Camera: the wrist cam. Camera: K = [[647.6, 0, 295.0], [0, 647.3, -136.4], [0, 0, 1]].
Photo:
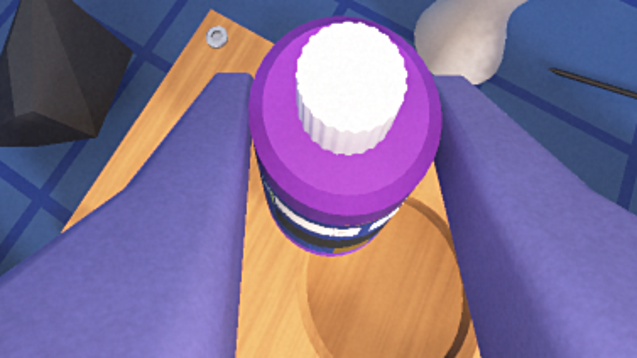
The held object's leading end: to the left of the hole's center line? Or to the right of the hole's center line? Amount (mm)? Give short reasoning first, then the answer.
Leading end at (328, 183), hole at (390, 282)
Gap along the axis ≈ 4.2 mm
Pushed straight in, it lands at (327, 186)
Its miss has a component of 57.8 px to the left
Scale that way ≈ 4.84 px/mm
Offset = 57.8 / 4.84 = 11.9 mm
=> left, 11.9 mm
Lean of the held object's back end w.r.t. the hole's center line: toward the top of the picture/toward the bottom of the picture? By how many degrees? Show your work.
Leading end at (328, 183)
50 mm back along its center line: (342, 119)
If it were straight, that would be at (343, 122)
The difference has a component of 3.3 px toward the top of the picture
At about 7.16 px/mm, that's 3.3 / 7.16 = 0.5 mm
Its back end leans asin(0.5 / 50) = 1° that way, so its leading end points toward the bottom of the picture
=> up, 1 degree
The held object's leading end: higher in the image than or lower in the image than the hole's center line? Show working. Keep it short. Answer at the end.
Leading end at (328, 183), hole at (390, 282)
Gap along the axis ≈ 4.2 mm
Pushed straight in, it lands at (327, 186)
Its miss has a component of 95.4 px toward the top of the picture
Scale that way ≈ 5.55 px/mm
Offset = 95.4 / 5.55 = 17.2 mm
=> higher
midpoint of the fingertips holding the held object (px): (339, 95)
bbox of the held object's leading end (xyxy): [274, 127, 382, 245]
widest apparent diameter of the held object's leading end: 119 px
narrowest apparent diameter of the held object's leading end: 108 px
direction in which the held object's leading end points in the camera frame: [0.00, 0.59, 0.81]
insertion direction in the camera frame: [0.00, 0.58, 0.82]
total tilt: 1 degree
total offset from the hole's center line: 20.9 mm
